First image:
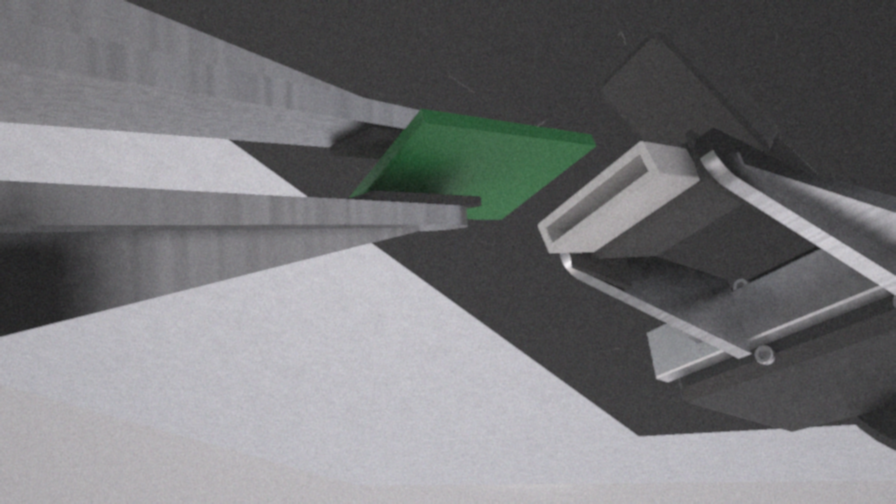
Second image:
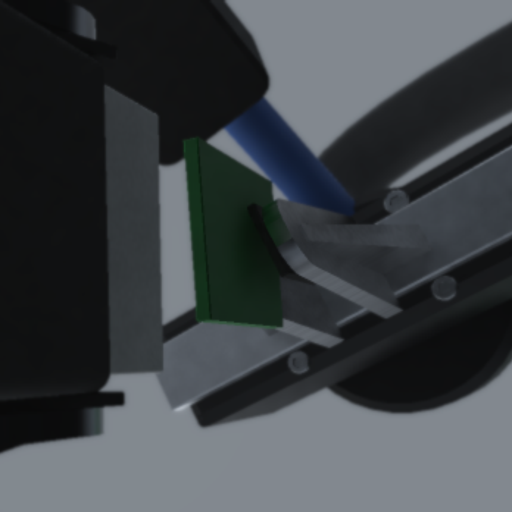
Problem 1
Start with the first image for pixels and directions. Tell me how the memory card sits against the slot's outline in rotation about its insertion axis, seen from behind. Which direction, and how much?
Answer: Clockwise, 3 degrees
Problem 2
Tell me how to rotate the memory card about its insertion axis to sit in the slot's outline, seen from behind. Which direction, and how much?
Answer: Counterclockwise, 3 degrees
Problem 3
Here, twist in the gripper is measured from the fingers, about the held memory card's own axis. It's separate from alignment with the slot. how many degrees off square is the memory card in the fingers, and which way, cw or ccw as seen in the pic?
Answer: 22° ccw
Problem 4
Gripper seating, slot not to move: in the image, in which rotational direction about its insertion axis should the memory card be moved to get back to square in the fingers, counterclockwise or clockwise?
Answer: Clockwise
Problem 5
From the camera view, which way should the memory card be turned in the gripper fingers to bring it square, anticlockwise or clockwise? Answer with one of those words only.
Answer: clockwise
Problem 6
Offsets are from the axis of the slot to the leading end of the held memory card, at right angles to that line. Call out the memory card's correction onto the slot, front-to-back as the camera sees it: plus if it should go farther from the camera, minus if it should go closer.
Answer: +3 mm
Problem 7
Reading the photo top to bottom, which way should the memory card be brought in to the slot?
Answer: Toward the bottom
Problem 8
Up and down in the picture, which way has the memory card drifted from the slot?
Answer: Up
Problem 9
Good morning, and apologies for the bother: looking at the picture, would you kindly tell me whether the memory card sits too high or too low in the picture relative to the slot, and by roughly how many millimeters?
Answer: Too high, by 3 mm
